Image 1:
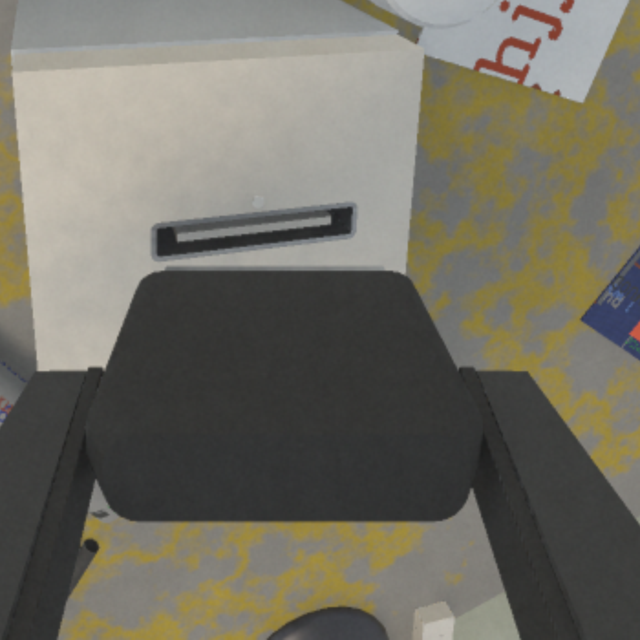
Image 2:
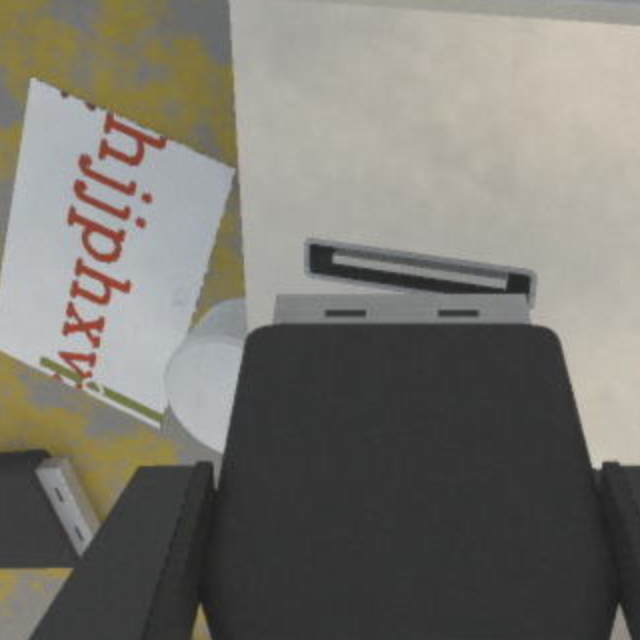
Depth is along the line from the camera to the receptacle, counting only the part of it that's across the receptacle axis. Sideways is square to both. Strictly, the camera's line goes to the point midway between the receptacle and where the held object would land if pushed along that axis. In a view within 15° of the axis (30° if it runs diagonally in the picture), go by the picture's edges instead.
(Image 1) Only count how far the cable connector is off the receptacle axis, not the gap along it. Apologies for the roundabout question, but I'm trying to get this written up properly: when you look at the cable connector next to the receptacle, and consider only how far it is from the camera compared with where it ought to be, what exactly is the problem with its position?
It's too far from the camera
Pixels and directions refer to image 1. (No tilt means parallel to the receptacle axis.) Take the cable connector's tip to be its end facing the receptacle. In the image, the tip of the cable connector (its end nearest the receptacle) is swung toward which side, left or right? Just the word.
right
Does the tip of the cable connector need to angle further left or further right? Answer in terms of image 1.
Further left
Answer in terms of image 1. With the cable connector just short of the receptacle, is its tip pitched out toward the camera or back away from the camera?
Back away from the camera
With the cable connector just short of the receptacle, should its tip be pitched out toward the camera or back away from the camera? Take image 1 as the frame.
Out toward the camera
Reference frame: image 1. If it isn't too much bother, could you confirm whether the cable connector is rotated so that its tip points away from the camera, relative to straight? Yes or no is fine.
Yes
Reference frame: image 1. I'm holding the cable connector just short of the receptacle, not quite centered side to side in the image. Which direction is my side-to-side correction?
Rightward.
